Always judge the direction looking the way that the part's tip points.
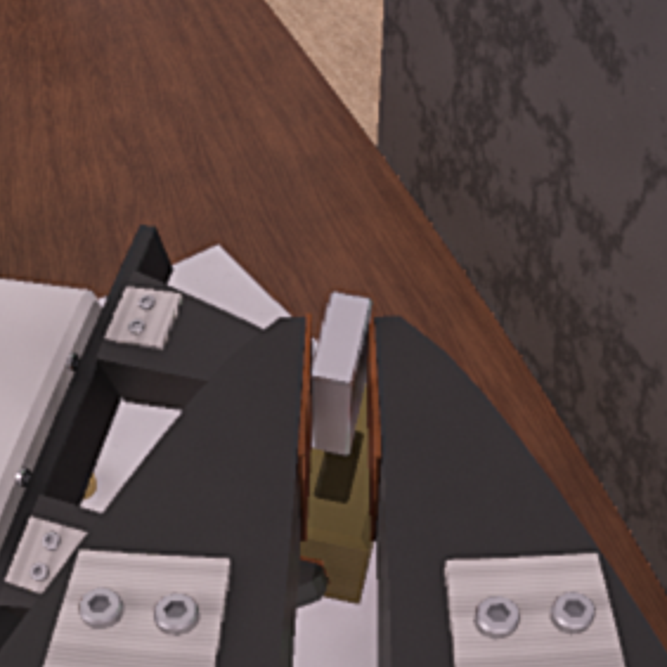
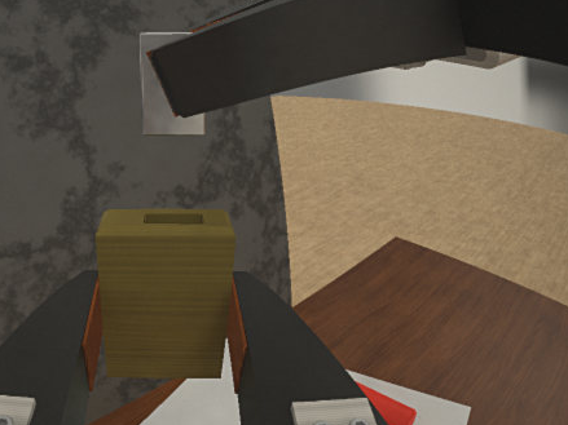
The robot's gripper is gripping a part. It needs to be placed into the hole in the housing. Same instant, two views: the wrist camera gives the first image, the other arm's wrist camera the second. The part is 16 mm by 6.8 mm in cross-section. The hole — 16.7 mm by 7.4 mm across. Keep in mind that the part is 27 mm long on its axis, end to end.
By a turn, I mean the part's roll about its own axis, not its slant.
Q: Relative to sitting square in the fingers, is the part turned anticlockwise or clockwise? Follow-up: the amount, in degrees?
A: 12° clockwise

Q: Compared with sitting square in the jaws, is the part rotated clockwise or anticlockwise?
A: clockwise
